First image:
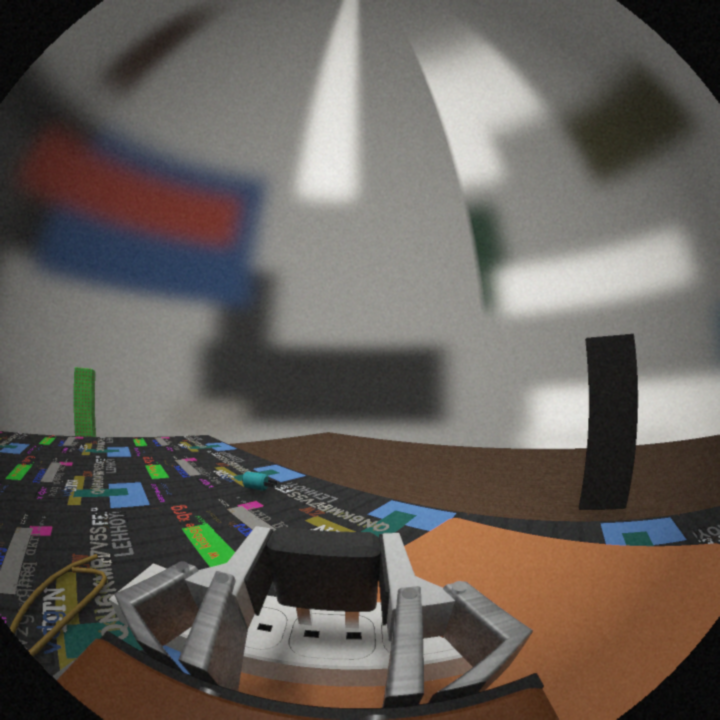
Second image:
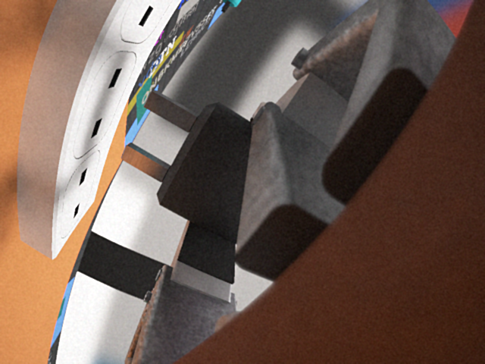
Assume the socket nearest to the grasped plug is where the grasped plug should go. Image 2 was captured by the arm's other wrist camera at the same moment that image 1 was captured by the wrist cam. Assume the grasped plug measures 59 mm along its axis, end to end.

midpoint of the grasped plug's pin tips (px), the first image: (328, 624)
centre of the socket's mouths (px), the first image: (332, 635)
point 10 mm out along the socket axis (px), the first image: (331, 624)
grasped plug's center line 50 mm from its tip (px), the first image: (324, 553)
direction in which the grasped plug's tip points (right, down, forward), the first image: [-0.02, 1.00, -0.02]
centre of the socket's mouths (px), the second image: (104, 103)
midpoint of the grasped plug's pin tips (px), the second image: (135, 124)
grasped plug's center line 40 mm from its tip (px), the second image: (230, 179)
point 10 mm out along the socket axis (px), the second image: (125, 114)
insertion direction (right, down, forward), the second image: [-0.84, -0.43, -0.32]
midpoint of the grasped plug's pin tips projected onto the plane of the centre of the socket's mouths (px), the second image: (98, 105)
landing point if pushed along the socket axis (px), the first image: (330, 643)
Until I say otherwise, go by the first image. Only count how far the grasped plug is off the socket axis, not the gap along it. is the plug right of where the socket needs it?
no
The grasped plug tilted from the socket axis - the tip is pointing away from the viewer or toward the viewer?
away
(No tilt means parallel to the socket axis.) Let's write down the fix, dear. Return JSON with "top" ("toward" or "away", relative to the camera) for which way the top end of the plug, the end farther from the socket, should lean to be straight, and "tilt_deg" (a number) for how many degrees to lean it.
{"top": "away", "tilt_deg": 5.1}
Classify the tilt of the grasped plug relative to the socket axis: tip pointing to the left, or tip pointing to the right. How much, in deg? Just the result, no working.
left, 0.4°
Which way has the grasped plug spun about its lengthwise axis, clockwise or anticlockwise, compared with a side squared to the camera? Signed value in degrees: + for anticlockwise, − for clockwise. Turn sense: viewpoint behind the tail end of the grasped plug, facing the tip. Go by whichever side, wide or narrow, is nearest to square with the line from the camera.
-8.0
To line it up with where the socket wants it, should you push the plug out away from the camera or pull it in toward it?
Push out
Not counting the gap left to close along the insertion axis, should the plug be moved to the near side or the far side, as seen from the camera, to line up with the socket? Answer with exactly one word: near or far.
far
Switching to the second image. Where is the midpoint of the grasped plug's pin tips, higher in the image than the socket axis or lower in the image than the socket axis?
lower
